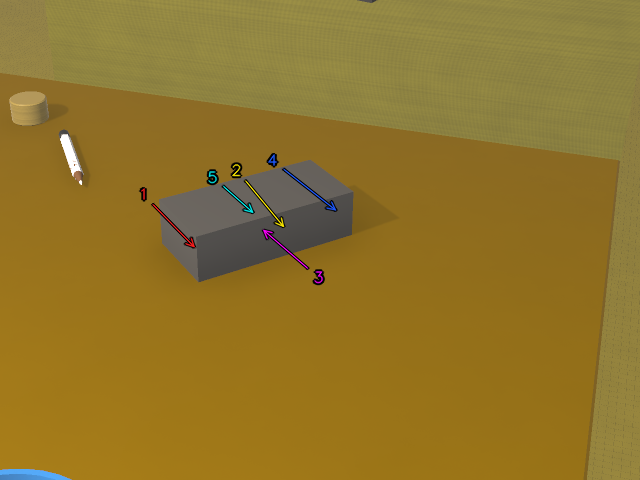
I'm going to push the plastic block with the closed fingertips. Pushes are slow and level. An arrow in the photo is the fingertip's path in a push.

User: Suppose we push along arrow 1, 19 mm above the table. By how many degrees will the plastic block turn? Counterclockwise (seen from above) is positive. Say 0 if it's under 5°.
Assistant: 33
